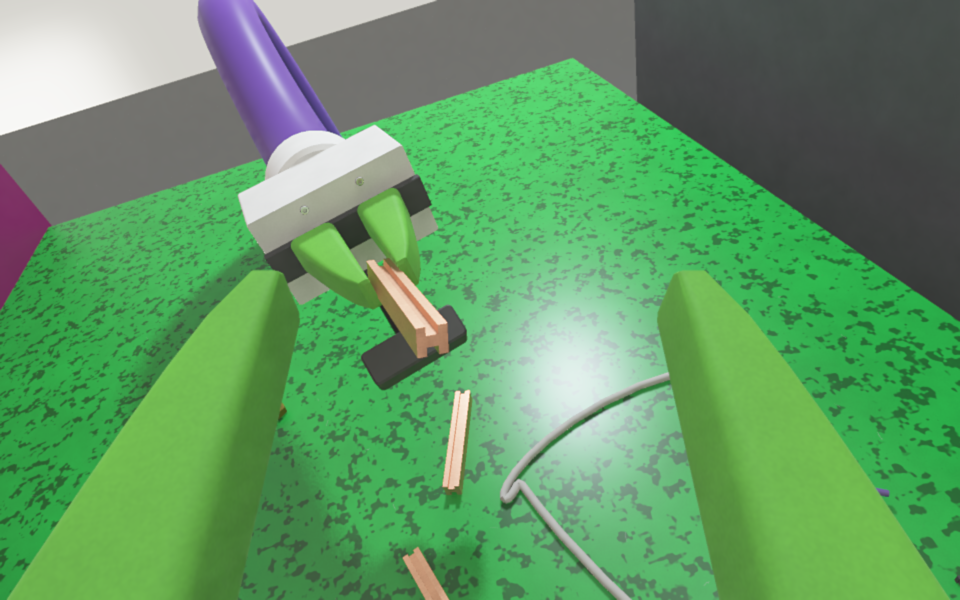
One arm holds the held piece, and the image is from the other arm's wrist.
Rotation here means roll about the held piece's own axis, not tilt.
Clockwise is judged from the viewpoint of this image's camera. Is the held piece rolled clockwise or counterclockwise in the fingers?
Clockwise
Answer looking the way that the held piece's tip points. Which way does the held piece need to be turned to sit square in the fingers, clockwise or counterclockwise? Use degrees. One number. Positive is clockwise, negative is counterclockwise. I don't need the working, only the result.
22
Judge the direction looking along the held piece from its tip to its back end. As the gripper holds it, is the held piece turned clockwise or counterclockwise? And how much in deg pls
Clockwise, 22°
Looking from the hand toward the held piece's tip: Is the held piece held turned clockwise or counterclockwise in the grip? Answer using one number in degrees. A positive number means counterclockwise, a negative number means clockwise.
22
